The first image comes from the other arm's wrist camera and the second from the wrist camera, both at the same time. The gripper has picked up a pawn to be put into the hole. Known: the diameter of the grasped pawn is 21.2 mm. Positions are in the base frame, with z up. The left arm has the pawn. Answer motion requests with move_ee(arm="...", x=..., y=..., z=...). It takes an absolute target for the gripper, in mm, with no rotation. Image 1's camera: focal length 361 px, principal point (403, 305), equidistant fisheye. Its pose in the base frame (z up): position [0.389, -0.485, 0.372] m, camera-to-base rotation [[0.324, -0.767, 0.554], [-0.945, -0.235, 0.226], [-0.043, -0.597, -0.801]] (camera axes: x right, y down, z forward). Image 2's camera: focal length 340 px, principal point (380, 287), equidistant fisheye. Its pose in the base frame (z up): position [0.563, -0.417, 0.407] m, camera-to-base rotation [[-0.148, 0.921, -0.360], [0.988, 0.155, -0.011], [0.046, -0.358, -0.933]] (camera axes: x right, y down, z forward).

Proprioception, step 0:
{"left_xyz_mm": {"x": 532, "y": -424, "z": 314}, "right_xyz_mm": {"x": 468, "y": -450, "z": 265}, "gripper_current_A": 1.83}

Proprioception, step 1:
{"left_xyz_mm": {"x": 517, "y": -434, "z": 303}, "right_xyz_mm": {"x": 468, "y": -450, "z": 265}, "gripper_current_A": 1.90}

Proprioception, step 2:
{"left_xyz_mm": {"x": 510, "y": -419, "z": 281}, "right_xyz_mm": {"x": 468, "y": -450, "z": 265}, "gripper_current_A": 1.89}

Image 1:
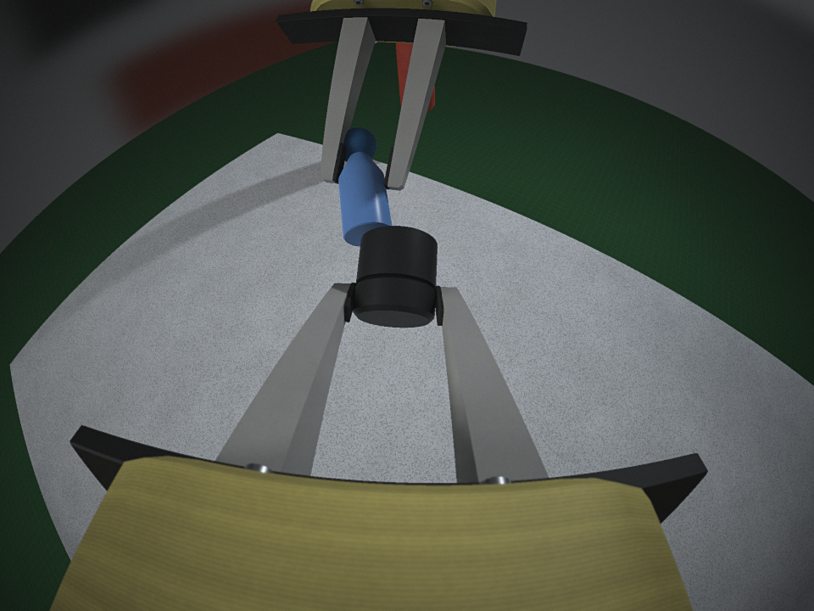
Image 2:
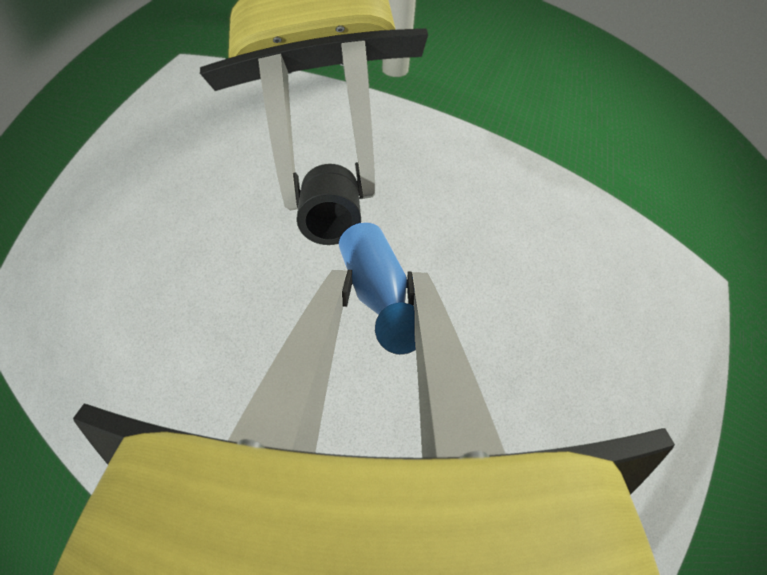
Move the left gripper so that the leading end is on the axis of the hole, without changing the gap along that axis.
move_ee(arm="left", x=511, y=-433, z=288)
